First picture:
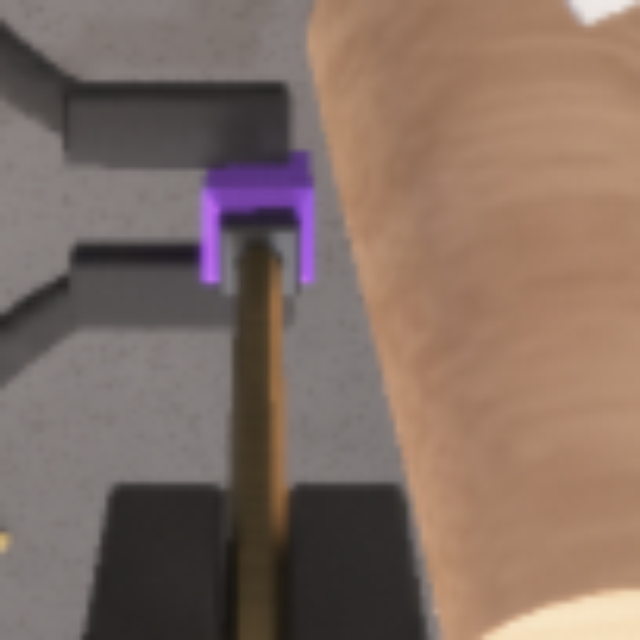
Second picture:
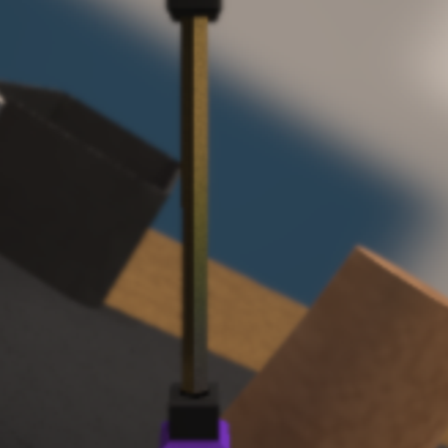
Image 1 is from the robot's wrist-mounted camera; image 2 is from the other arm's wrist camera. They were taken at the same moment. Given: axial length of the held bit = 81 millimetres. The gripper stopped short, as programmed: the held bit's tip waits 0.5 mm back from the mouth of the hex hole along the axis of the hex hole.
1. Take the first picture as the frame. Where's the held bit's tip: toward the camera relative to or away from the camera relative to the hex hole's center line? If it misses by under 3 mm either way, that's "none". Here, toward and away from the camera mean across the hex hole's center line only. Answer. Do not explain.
none
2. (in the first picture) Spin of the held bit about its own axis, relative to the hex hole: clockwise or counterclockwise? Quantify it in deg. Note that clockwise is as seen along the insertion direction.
Hard to tell from this view: somewhere between 13° clockwise and 20° counterclockwise. I'd look again from closer, or from another side.
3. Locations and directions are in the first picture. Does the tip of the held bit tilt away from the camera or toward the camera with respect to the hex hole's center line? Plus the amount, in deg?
0°
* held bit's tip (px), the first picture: (258, 265)
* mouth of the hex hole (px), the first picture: (258, 263)
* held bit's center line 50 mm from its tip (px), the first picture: (257, 500)
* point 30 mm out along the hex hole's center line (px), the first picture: (258, 386)
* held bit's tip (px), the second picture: (194, 389)
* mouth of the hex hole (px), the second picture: (194, 392)
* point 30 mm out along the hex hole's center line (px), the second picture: (193, 193)
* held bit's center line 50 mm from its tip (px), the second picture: (194, 46)
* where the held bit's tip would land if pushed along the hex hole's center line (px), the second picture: (194, 392)
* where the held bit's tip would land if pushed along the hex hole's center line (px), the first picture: (258, 263)
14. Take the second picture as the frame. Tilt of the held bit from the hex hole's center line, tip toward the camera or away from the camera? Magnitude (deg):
0°
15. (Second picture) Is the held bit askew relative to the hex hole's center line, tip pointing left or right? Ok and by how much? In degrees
0°
